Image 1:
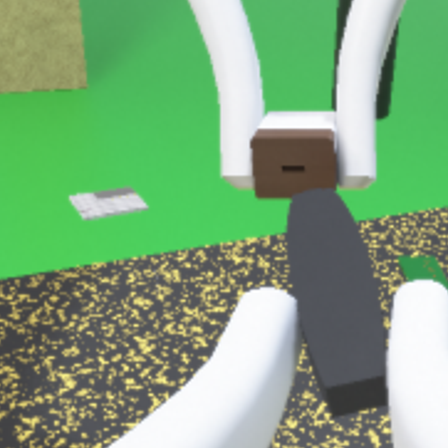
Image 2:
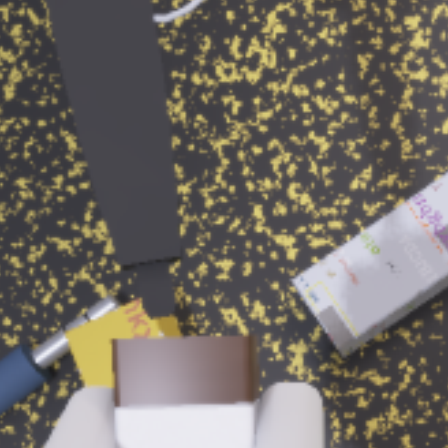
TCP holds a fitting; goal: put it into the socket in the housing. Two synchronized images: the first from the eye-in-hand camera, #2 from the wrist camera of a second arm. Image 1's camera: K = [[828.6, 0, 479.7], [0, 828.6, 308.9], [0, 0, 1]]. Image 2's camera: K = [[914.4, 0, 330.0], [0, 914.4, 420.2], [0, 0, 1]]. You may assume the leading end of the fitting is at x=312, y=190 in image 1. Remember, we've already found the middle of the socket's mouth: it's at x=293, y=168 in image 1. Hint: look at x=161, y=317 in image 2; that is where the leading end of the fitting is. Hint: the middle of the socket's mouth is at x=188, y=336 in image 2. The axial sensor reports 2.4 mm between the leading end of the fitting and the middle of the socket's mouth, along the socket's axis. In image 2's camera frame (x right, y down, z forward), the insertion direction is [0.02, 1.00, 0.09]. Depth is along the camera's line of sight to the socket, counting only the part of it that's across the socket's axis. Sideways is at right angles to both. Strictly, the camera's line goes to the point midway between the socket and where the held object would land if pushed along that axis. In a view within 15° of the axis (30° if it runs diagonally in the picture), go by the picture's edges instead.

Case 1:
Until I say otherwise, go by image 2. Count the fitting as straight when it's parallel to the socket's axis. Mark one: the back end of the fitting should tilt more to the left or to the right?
right

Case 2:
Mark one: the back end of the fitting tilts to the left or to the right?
left

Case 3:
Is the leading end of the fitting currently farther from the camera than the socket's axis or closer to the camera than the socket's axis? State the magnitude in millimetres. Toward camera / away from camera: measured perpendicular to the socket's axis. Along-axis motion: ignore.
Farther, 4.2 mm

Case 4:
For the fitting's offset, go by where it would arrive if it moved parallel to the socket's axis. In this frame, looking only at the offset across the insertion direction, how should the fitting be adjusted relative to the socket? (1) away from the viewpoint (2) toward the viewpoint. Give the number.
2

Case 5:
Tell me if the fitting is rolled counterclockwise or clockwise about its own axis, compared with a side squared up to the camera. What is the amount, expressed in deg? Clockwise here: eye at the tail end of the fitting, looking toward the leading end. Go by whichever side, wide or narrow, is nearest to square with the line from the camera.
Hard to tell from this view: somewhere between 20 degrees clockwise and 17 degrees counterclockwise. A closer look or another angle would help.

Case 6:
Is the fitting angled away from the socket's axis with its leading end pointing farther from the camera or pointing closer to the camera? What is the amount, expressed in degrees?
Closer, 3 degrees

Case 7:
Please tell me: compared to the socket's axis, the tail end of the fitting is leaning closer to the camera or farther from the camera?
Farther

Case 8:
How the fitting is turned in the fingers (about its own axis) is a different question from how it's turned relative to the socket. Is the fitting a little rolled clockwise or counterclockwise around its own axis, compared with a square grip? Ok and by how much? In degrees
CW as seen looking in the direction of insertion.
Hard to tell from this view: somewhere between 14 degrees clockwise and 14 degrees counterclockwise. A closer look or another angle would help.

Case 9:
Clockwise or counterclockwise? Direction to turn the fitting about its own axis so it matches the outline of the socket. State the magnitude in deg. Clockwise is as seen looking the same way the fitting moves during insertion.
Unclear from this view: somewhere between 20 degrees clockwise and 9 degrees counterclockwise. A closer look or another angle would help.
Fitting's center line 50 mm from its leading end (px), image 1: x=338, y=304
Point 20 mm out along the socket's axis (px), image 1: x=280, y=200
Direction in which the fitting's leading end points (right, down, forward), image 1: [-0.25, -0.45, 0.86]
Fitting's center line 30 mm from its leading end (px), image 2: x=113, y=67
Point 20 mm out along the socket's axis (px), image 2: x=181, y=162
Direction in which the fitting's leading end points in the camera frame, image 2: [0.18, 0.98, 0.06]
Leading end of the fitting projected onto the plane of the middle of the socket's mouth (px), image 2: x=162, y=337
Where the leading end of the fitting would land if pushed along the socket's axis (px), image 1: x=313, y=186

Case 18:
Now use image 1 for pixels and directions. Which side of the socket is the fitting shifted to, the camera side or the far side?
The far side, 2.1 mm.

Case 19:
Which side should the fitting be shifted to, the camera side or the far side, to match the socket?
The camera side, 2.1 mm.
